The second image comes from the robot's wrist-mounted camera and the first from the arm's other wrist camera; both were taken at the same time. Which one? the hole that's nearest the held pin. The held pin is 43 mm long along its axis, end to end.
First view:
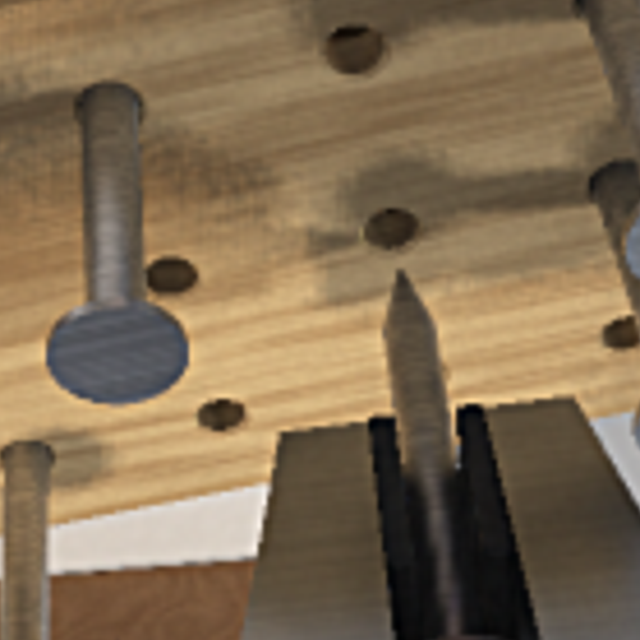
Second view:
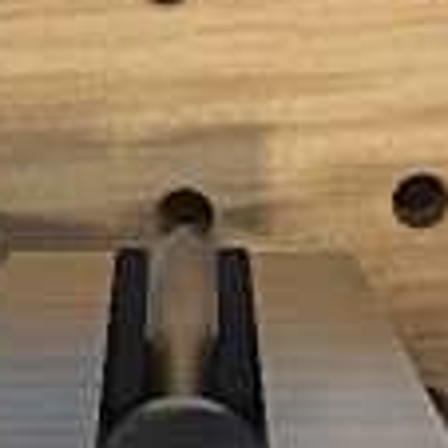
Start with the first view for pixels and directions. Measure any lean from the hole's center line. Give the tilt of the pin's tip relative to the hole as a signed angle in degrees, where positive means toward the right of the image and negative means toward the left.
+2°
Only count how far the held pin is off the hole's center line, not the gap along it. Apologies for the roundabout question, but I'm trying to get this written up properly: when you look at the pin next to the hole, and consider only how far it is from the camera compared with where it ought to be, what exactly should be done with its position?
Move it closer to the camera
